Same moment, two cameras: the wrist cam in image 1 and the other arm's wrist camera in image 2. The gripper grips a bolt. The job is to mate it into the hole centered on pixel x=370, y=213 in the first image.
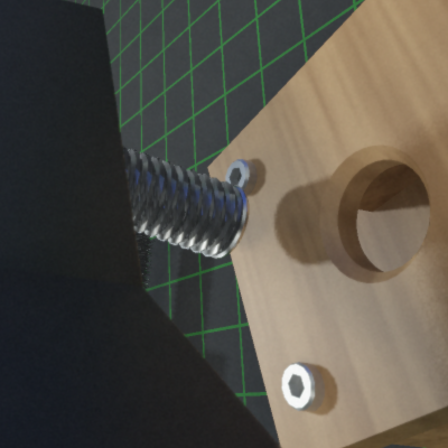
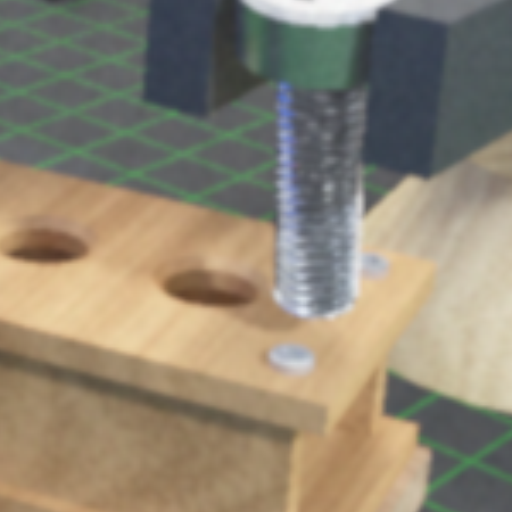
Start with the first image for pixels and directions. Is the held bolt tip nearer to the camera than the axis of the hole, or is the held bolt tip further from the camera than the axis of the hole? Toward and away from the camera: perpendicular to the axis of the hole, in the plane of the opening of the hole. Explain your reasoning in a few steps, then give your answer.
The first image: tip at x=228, y=222, hole at x=370, y=213
The second image: tip at x=316, y=296, hole at x=211, y=280
Let g be the gap along the axis, d the offset away from the first image's camera, and s the offset downward in the first image
s ≈ 3.3 mm
In the first image it looks 12.1 mm out along the axis: 0.73 g + 0.68 d - 0.02 s = 12.1
In the second image it looks -0.6 mm out along the axis: 0.9 g - 0.37 d + 0.23 s = -0.6
Solving: g = 4.1 mm, d = 13.5 mm
Final answer: further

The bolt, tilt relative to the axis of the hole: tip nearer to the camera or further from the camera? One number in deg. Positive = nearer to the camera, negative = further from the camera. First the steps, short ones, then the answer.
If it were straight, the bolt would be seen about 56° from end-on
It's seen about 62° from end-on
Its back end leans 62 - 56 = 6° further from the camera, so its tip points nearer to the camera
Final answer: 6

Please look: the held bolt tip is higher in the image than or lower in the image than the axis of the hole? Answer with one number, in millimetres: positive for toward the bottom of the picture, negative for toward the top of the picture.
3.3

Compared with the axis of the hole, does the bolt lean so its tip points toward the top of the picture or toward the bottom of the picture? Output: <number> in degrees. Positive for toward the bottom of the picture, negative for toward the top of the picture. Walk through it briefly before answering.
Tip at x=228, y=222
10 mm back along its center line: x=138, y=192
If it were straight, that would be at x=139, y=206
The difference has a component of 14.4 px toward the top of the picture
At about 10.04 px/mm, that's 14.4 / 10.04 = 1.4 mm
Its back end leans asin(1.4 / 10) = 8° that way, so its tip points toward the bottom of the picture
Final answer: 8
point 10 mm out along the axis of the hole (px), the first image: x=268, y=193
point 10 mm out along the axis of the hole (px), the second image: x=218, y=188
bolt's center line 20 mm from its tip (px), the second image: x=320, y=113
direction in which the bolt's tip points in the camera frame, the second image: [0.03, 0.88, 0.48]
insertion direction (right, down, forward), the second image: [-0.05, 0.94, 0.34]
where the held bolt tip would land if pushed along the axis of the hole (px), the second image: x=312, y=335
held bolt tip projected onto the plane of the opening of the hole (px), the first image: x=262, y=229

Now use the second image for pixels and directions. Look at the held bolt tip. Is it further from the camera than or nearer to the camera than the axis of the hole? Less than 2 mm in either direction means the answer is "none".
nearer

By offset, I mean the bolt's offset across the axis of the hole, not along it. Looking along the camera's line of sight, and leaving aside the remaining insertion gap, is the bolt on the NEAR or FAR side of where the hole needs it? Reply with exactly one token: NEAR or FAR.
NEAR

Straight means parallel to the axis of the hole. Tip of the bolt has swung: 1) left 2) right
2

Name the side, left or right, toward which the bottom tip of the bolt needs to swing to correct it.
left
